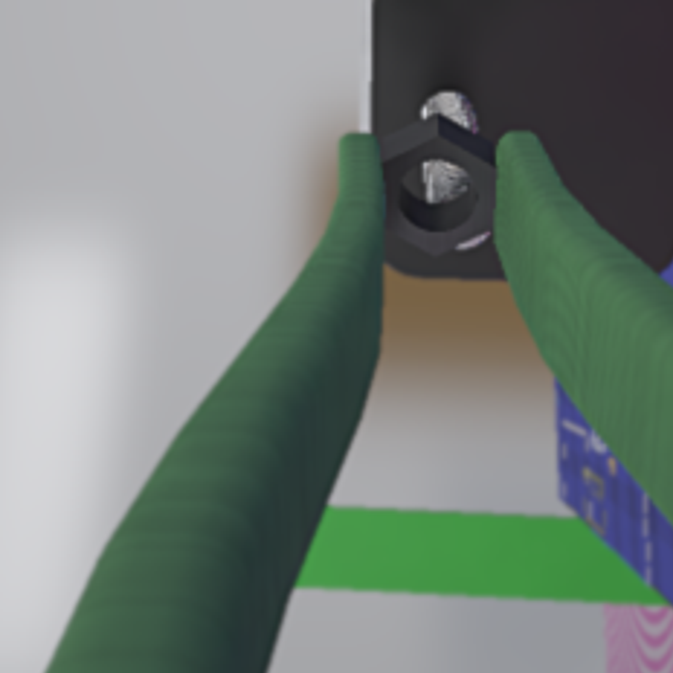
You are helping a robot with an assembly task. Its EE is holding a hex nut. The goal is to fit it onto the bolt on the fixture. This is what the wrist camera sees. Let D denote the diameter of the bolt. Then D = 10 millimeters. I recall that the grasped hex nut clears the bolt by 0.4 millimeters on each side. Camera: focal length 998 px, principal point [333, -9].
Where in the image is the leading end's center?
[436, 168]

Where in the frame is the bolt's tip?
[460, 220]

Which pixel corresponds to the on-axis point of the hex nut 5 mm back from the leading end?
[436, 185]

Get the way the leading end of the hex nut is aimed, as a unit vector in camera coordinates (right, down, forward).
[0.09, -0.29, 0.95]

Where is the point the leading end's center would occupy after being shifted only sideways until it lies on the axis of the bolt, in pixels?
[461, 228]

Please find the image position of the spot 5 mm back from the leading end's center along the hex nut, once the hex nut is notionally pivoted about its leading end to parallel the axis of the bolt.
[437, 185]

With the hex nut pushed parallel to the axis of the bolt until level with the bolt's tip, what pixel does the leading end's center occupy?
[435, 162]

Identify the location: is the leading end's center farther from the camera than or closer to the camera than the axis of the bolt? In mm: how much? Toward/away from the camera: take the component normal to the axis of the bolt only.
closer, 10.0 mm

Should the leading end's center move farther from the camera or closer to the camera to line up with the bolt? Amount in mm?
farther, 10.0 mm

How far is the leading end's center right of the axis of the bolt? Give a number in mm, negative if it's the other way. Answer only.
-2.8

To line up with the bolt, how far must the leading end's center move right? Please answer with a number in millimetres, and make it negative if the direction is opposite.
2.8
